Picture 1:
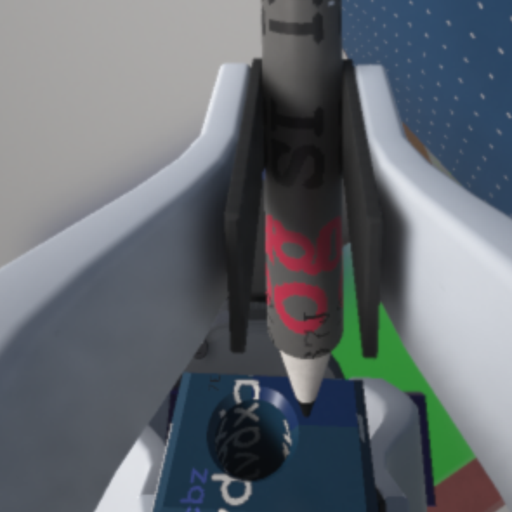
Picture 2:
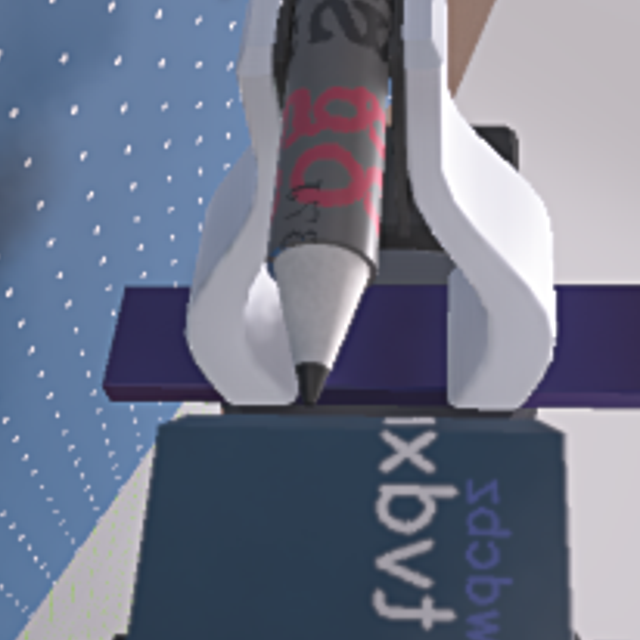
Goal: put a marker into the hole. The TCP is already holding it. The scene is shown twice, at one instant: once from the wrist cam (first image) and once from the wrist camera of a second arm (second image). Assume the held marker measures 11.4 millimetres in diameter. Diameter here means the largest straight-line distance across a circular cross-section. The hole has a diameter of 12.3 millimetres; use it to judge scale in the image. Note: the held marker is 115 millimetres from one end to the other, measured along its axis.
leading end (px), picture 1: (306, 413)
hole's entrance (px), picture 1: (252, 430)
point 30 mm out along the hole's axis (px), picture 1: (250, 256)
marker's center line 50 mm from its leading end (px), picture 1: (302, 102)
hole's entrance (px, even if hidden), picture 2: (394, 456)
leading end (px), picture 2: (308, 404)
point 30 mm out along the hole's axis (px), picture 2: (405, 183)
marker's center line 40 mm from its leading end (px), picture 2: (337, 80)
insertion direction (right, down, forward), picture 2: [-0.07, 0.91, -0.41]
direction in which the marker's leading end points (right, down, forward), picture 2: [-0.08, 0.91, -0.40]
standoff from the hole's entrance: 0.0060 m
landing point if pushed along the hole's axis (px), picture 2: (304, 462)
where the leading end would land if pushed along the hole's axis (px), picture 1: (306, 448)
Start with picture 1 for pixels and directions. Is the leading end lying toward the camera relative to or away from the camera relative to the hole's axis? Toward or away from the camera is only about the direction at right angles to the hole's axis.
toward
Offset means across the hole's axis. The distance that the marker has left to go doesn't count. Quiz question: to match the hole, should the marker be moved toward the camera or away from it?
Away from it
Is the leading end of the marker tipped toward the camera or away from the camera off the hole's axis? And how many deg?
0 deg
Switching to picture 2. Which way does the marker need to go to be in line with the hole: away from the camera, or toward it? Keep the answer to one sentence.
It needs to go toward the camera.
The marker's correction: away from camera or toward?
Toward the camera.
